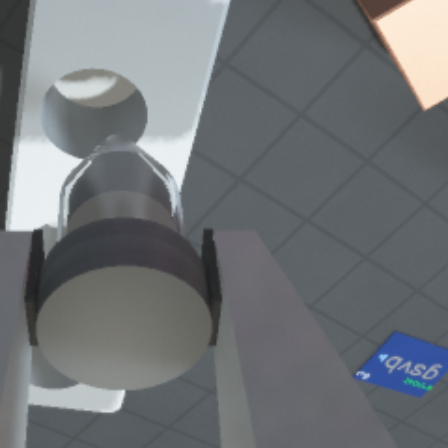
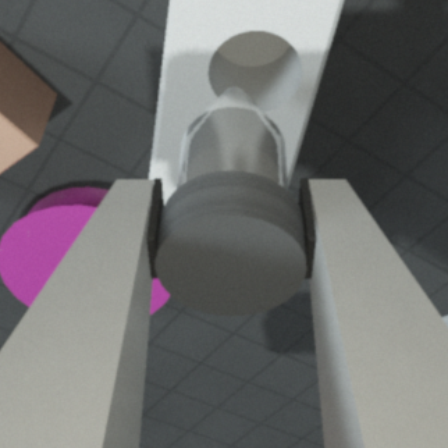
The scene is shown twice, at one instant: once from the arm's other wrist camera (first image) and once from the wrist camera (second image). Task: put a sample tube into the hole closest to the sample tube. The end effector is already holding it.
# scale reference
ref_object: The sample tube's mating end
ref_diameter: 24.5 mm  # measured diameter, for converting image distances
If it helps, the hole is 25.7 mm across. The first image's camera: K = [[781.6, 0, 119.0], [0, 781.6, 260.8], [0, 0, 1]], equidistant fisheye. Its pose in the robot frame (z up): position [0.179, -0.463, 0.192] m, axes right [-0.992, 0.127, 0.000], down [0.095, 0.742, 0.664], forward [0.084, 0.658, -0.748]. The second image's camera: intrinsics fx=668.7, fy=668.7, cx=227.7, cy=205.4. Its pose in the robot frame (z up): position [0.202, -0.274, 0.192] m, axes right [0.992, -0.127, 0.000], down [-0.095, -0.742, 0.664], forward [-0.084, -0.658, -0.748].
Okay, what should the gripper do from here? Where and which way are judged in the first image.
Shift the sample tube 5.7 mm left. Then slide it straight in.
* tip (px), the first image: [117, 145]
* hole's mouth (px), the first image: [93, 116]
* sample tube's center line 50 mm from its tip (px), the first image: [122, 295]
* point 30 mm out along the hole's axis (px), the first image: [90, 190]
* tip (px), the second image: [234, 97]
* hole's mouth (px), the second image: [255, 73]
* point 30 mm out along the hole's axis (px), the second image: [259, 138]
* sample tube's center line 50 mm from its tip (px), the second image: [231, 235]
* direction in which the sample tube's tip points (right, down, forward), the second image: [0.02, -0.68, 0.73]
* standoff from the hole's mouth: 12.3 mm
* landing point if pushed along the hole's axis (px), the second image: [234, 72]
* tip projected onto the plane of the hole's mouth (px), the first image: [117, 117]
